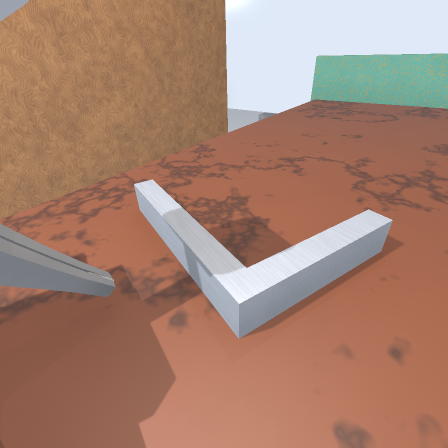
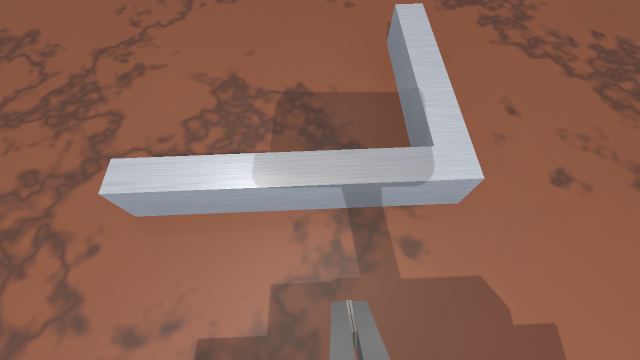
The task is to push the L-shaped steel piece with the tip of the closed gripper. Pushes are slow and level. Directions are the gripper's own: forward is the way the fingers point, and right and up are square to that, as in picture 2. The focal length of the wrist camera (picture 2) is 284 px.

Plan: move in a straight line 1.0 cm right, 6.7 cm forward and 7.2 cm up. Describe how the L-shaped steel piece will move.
It slides along with almost no turn.

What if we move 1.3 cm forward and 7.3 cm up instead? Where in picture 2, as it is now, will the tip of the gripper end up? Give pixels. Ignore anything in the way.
(342, 108)

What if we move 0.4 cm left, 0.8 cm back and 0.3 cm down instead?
(340, 331)

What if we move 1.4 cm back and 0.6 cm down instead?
(353, 351)

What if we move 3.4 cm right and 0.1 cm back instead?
(438, 305)
